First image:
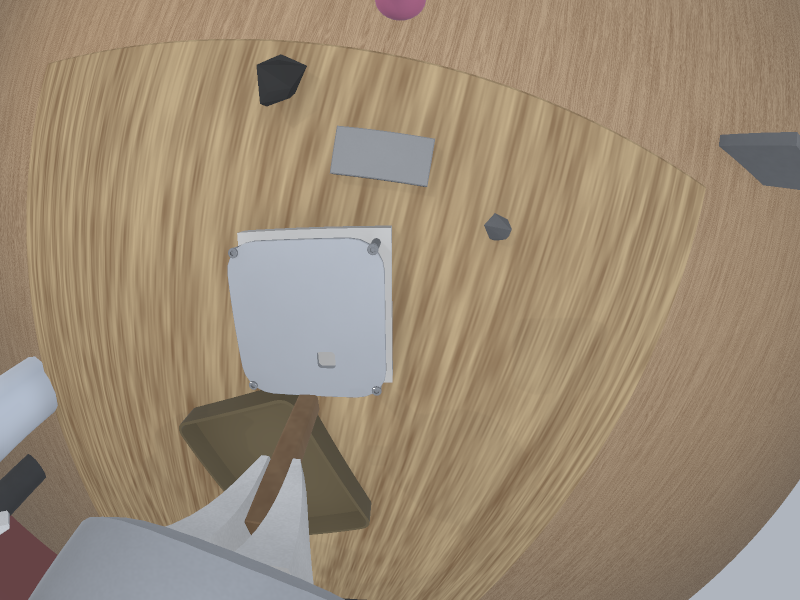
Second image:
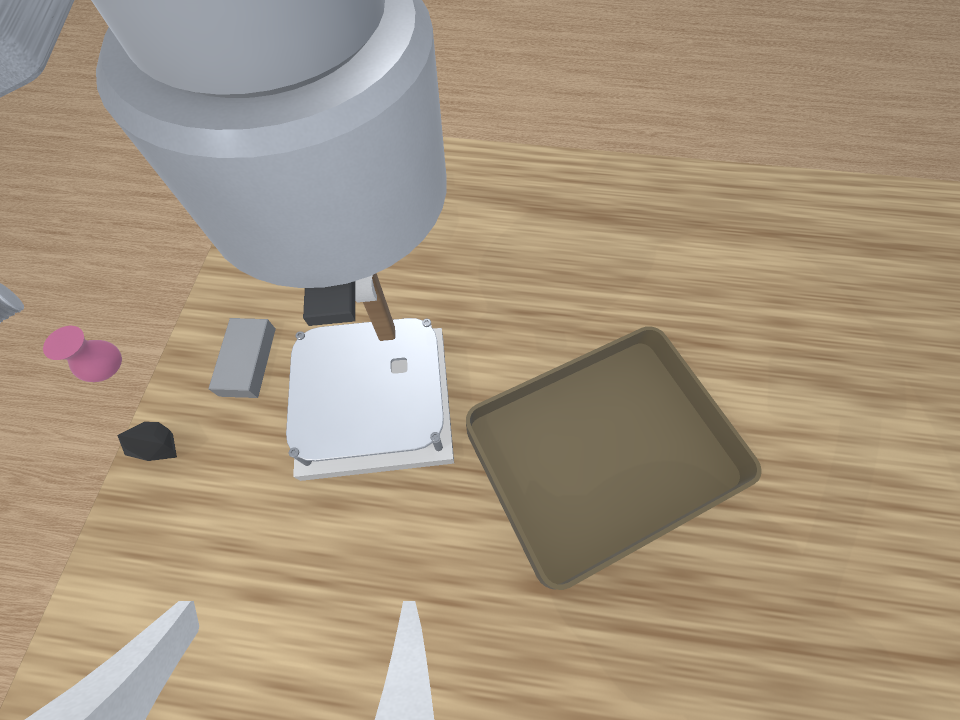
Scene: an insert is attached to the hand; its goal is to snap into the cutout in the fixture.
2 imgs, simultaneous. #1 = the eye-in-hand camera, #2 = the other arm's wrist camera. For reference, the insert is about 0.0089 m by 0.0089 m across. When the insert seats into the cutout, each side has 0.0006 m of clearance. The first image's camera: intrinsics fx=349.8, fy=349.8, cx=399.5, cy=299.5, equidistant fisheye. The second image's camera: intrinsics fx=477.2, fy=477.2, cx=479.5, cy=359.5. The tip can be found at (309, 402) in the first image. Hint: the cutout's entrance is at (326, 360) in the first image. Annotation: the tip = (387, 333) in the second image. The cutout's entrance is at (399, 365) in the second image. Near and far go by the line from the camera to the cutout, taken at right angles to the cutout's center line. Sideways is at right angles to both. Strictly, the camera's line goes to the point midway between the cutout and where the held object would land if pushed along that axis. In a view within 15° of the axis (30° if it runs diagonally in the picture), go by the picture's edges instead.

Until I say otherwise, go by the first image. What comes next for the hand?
It's lined up and straight, so slide it straight in.
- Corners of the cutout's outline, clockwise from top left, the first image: (316, 351), (334, 352), (335, 368), (318, 367)
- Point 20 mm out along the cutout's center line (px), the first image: (318, 378)
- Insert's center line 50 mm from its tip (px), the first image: (278, 483)
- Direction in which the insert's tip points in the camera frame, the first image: [0.00, -0.30, 0.95]
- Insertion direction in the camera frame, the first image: [0.01, -0.30, 0.95]
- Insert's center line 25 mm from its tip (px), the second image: (377, 308)
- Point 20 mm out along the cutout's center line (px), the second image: (393, 351)
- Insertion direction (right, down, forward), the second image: [0.01, 0.42, 0.91]
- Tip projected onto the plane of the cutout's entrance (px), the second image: (399, 365)
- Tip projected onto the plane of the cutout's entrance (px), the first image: (326, 360)
